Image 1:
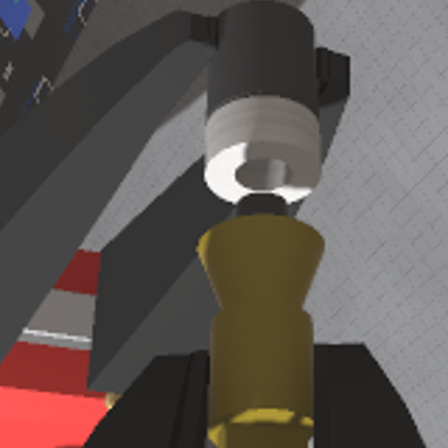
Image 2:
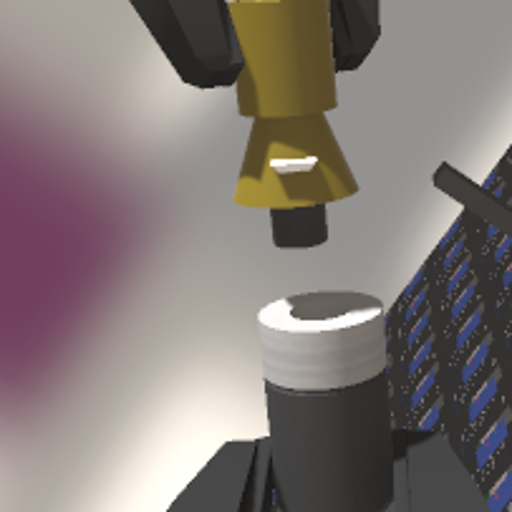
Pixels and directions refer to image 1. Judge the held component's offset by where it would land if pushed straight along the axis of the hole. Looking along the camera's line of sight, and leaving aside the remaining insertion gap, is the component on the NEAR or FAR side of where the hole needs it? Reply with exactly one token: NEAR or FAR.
NEAR

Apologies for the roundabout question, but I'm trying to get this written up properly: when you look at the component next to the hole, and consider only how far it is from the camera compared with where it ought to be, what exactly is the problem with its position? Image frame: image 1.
It's too close to the camera
